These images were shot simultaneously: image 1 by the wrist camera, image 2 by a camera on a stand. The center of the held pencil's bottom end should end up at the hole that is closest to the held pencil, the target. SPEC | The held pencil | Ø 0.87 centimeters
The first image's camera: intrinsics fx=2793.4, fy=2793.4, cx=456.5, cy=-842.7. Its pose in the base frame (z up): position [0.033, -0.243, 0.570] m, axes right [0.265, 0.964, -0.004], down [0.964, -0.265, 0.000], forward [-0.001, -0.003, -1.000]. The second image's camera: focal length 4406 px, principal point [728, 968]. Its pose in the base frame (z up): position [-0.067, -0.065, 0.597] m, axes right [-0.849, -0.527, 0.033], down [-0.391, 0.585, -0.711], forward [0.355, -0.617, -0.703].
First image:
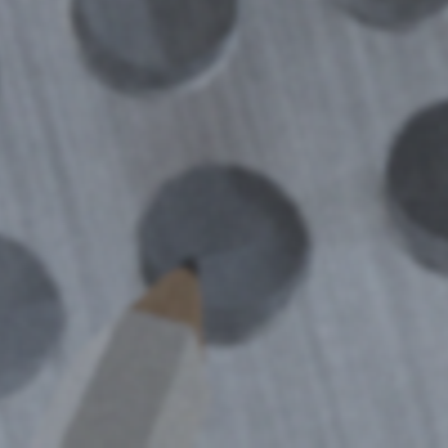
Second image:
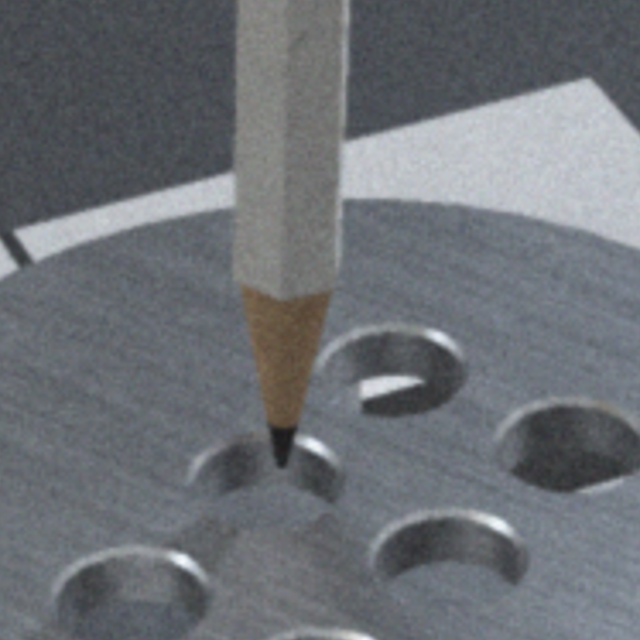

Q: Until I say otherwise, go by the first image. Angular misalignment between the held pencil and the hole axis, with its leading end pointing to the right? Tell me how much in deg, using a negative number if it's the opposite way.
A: 4
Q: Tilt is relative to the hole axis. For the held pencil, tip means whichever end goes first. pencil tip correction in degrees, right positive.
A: -4
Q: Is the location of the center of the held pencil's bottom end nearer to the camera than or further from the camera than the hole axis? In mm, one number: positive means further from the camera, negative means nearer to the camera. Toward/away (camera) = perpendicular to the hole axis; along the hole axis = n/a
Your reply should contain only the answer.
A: 0.9
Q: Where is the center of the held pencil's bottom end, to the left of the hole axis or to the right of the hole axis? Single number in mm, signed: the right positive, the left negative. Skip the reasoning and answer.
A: -1.8
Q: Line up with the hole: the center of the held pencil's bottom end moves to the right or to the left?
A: Right
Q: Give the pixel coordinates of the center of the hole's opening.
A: [220, 254]
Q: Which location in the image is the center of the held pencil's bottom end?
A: [191, 262]
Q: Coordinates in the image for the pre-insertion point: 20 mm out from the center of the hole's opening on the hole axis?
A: [191, 387]
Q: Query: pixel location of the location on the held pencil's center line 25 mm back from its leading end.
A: [121, 427]
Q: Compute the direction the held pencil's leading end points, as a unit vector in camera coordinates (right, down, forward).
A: [0.07, 0.02, 1.00]
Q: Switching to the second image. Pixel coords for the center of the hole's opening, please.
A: [266, 480]
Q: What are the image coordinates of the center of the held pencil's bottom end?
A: [281, 465]
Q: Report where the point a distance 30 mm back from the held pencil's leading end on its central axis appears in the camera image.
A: [290, 132]
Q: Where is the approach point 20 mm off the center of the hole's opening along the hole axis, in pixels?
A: [255, 266]
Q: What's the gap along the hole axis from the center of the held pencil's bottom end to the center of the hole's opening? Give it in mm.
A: 0.2 mm
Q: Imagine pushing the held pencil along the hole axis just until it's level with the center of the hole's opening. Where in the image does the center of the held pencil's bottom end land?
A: [281, 467]
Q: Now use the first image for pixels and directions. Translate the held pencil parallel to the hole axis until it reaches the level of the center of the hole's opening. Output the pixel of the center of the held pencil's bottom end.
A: [191, 261]
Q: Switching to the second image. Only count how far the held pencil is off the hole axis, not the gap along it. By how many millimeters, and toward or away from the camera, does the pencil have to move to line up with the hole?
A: 1.5 mm toward the camera.
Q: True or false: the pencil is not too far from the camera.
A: False
